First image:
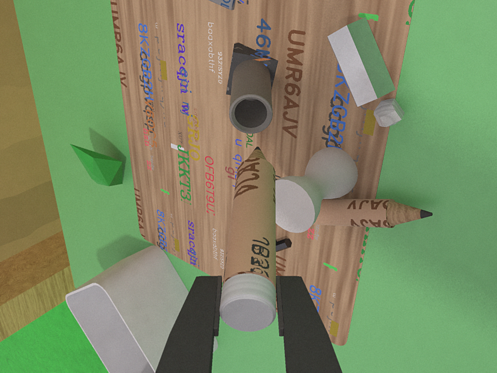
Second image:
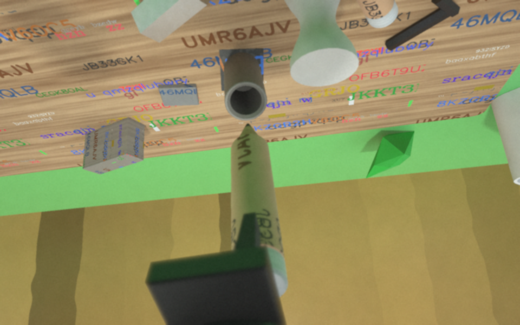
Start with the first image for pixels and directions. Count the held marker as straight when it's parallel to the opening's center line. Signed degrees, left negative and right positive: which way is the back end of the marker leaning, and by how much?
-2°

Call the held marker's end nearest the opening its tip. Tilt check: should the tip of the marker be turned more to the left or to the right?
left

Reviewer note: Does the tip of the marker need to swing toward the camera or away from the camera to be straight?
The tip needs to swing 2° toward the camera.

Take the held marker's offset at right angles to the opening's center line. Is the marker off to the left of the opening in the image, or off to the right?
It's off to the right.

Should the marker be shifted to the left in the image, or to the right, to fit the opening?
It should be shifted to the left.

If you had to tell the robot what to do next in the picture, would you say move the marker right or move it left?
I'd say move it left.
